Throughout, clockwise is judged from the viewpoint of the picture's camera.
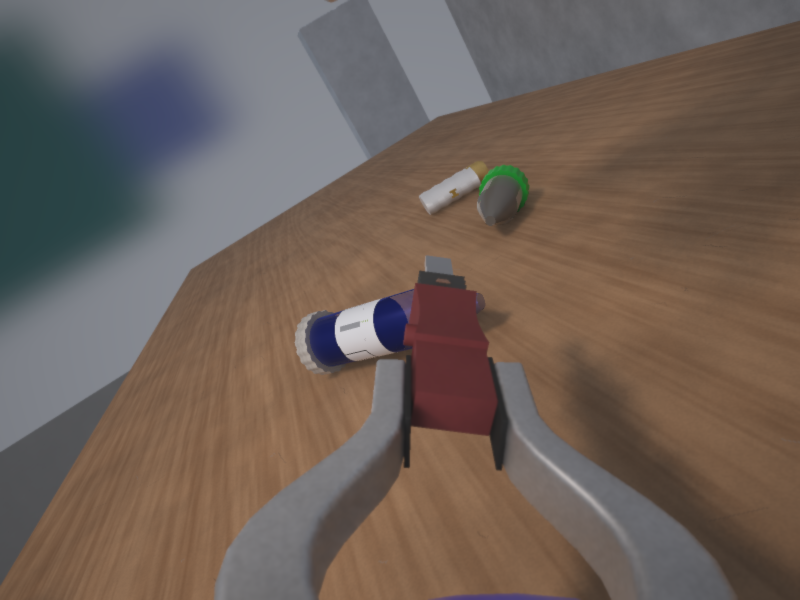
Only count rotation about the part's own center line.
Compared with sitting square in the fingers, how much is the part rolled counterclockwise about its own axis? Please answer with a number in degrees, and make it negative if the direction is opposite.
-7
